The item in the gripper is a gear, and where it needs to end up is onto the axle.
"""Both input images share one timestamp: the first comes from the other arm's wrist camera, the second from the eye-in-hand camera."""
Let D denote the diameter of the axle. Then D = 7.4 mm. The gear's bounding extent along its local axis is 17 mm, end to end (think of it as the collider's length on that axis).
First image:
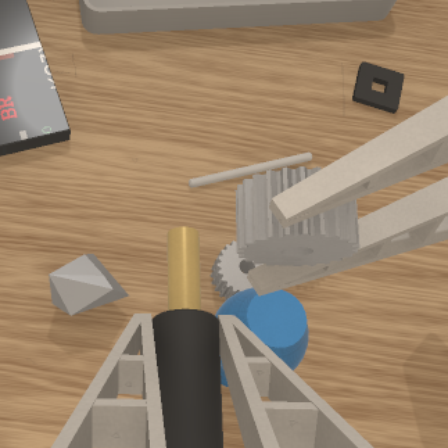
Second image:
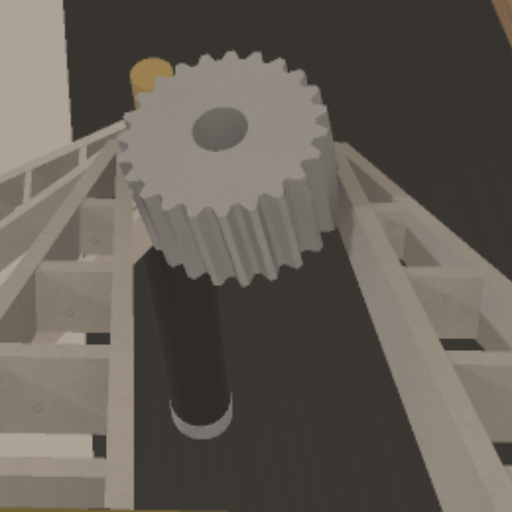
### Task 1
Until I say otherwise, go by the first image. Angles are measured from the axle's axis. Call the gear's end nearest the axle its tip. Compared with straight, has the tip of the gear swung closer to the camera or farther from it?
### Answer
farther

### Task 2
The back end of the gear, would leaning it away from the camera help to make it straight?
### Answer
Yes

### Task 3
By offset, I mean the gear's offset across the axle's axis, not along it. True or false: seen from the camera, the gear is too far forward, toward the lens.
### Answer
False

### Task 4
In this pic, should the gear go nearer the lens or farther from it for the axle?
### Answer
Nearer

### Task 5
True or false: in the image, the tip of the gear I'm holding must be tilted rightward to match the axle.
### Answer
True

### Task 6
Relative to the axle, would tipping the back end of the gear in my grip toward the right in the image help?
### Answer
No
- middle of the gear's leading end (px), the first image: (297, 251)
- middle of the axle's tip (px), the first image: (183, 233)
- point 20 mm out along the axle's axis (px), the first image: (181, 158)
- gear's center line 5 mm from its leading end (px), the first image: (296, 232)
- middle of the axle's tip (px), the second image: (151, 73)
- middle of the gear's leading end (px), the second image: (241, 199)
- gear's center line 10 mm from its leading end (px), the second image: (229, 158)
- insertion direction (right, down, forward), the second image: [0.13, 0.71, 0.69]
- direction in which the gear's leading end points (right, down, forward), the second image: [0.27, 0.69, 0.67]
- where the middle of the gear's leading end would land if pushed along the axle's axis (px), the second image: (242, 208)
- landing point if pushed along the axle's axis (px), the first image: (297, 259)

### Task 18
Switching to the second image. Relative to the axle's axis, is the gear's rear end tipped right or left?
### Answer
left

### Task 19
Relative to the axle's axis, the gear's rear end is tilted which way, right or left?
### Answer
left
